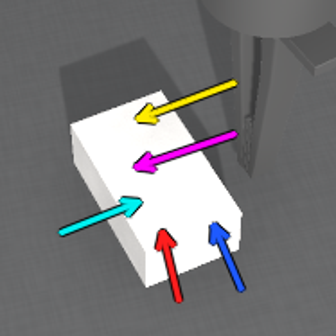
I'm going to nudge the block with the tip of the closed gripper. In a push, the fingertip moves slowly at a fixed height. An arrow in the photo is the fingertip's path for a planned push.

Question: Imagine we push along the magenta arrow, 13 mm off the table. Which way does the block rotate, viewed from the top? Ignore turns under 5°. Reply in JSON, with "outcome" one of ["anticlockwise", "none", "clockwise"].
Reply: {"outcome": "anticlockwise"}

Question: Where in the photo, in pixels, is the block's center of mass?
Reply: (153, 186)

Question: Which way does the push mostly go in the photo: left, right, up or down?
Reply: left
